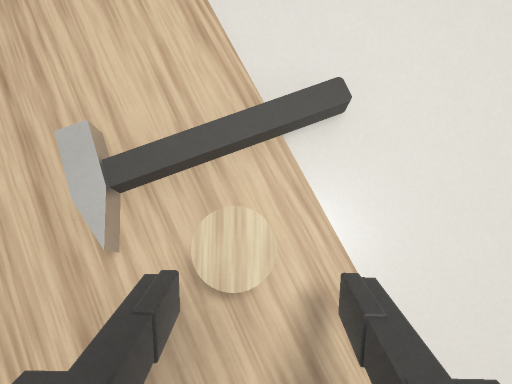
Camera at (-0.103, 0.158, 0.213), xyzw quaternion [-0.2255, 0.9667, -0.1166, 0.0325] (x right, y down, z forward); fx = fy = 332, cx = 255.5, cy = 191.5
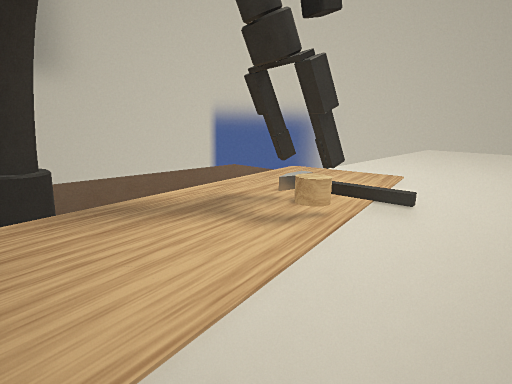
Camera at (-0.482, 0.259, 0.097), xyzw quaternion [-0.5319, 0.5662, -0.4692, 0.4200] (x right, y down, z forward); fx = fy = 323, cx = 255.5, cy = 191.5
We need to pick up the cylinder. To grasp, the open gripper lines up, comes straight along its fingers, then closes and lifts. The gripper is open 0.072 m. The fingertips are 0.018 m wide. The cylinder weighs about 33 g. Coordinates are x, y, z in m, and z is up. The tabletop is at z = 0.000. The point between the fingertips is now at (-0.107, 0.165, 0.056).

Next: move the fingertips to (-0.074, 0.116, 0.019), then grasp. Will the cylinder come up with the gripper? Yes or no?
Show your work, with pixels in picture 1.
Open fingertips: (187, 187) and (306, 188)
Their height above the table: 0.019 m
Way in: clear.
The fingers overlap it by 0.021 m from their tips.
They only catch its edge, so the first finger pushes it aside.
Answer: No
